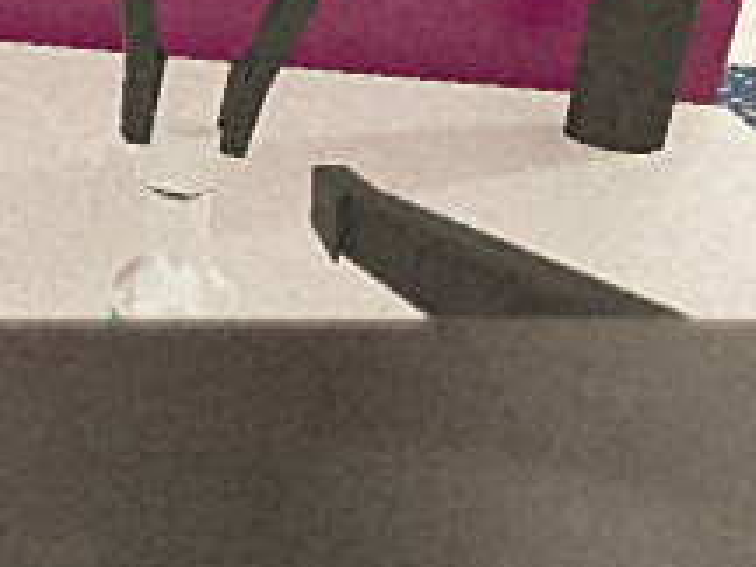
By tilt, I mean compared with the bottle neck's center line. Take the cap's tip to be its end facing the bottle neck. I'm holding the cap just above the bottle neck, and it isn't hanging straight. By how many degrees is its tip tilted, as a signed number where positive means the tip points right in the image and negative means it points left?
-8°
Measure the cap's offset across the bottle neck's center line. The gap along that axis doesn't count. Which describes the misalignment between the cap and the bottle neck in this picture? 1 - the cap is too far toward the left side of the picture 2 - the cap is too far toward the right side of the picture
1
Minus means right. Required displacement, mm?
-1.9 mm
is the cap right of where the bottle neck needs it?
no
